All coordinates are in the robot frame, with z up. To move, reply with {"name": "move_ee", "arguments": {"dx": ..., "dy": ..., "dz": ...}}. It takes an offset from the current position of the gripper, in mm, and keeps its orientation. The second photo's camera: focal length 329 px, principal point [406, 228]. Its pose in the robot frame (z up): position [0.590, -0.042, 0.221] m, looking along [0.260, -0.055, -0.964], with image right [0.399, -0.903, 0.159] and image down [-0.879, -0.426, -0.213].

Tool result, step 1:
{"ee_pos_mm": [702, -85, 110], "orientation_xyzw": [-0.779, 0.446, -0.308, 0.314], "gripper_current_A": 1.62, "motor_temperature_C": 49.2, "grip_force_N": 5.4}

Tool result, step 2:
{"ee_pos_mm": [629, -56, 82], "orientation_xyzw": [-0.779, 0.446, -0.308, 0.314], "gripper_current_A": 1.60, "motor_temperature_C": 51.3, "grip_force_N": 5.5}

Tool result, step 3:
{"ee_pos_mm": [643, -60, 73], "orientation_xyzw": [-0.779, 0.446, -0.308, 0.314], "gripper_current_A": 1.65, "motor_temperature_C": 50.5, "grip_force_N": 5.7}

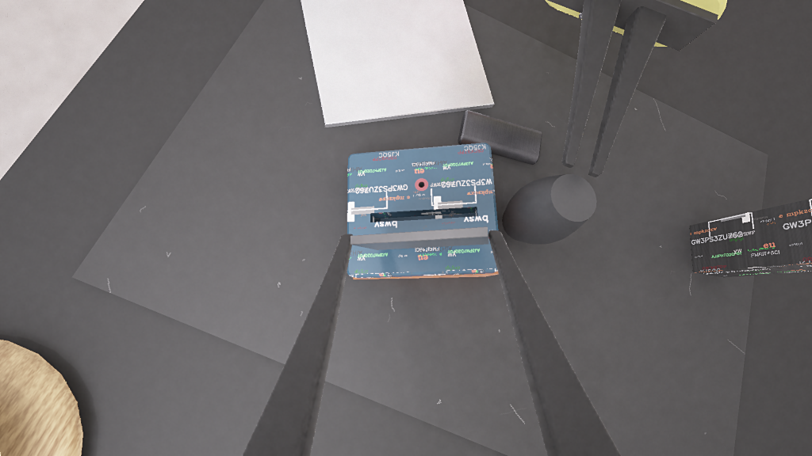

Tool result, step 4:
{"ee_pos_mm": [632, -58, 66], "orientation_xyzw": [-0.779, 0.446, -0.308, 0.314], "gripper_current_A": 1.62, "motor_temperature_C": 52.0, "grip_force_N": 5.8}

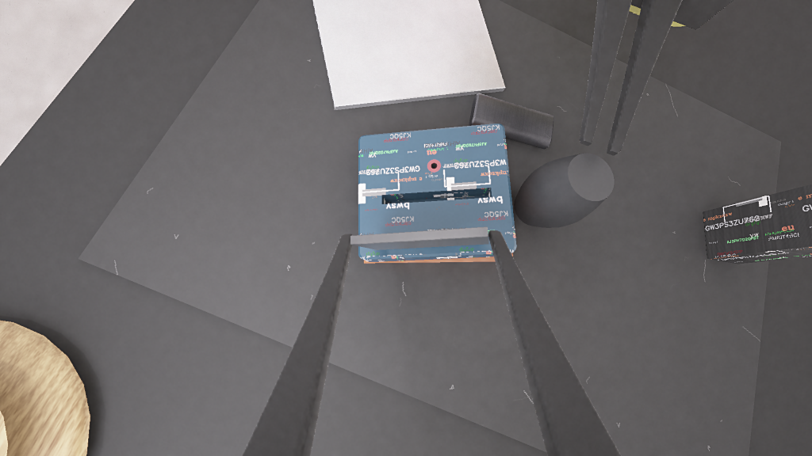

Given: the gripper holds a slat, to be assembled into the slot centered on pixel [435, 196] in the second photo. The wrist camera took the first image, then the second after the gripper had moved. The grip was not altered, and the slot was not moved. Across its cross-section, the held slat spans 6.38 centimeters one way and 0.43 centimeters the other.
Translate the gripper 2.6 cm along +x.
{"name": "move_ee", "arguments": {"dx": 26, "dy": 0, "dz": 0}}
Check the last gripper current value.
1.62 A
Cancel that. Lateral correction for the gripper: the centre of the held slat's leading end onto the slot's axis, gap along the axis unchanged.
{"name": "move_ee", "arguments": {"dx": 28, "dy": 9, "dz": 1}}
